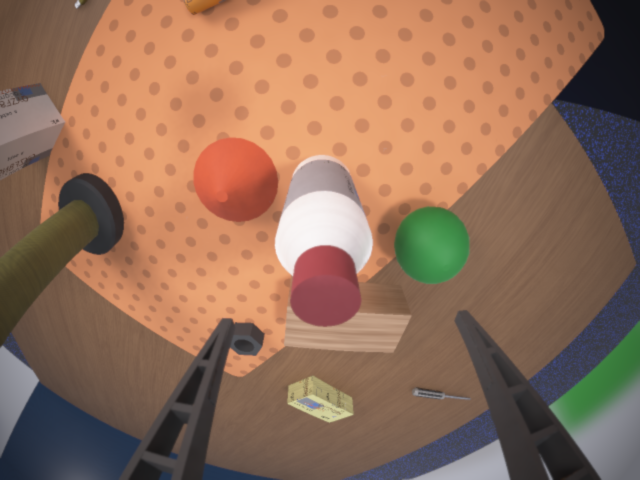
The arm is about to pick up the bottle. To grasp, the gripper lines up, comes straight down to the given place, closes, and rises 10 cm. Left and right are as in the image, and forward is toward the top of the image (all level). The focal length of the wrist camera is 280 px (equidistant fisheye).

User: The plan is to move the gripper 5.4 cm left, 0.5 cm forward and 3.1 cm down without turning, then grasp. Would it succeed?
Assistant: No.

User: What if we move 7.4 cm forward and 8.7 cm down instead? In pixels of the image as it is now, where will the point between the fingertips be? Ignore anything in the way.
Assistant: (339, 99)

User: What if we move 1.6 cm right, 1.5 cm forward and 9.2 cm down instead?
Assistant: (362, 194)
